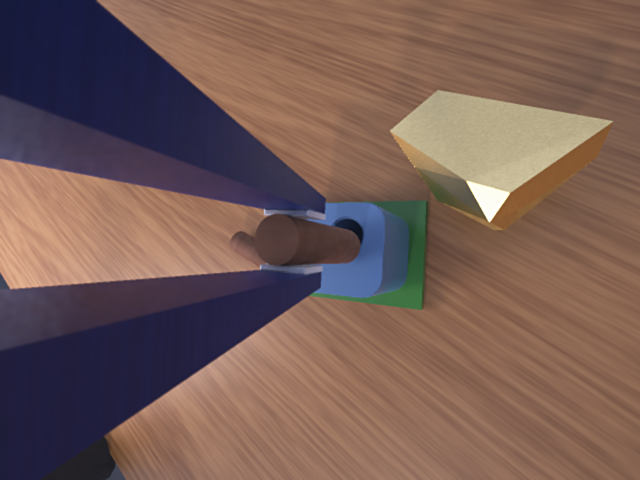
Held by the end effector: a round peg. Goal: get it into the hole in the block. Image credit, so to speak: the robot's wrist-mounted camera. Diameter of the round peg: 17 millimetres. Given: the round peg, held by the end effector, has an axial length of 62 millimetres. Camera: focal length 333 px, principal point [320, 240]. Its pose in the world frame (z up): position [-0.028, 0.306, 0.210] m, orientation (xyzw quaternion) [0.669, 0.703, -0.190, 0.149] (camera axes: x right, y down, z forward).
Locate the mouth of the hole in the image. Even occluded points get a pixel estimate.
[346, 235]
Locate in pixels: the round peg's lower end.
[343, 246]
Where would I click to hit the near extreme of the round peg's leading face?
[360, 249]
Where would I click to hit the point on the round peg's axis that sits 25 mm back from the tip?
[323, 244]
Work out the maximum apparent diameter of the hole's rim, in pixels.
34
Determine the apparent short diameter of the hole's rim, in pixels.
31
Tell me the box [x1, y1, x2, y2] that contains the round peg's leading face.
[328, 229, 360, 263]
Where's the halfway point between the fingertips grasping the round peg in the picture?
[303, 241]
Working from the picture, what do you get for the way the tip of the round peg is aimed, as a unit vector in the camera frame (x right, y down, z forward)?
[0.42, 0.05, 0.90]
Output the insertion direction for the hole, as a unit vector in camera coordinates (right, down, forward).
[0.46, 0.07, 0.88]
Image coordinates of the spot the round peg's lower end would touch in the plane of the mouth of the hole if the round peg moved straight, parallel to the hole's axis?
[345, 246]
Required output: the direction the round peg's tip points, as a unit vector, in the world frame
[-0.01, -0.05, -1.00]
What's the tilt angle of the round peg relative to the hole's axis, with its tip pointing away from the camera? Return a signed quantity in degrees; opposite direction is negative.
+3
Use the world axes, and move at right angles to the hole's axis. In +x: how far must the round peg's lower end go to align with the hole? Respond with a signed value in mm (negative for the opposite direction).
-6
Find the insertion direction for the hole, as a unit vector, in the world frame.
[0.00, 0.00, -1.00]
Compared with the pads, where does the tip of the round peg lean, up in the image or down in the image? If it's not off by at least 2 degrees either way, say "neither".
neither
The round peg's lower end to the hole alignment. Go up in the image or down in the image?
Up
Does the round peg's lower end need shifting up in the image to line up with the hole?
Yes
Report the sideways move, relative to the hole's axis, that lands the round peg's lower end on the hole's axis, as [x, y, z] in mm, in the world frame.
[-5.7, 0.0, 0.0]
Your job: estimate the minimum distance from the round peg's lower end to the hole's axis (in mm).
6
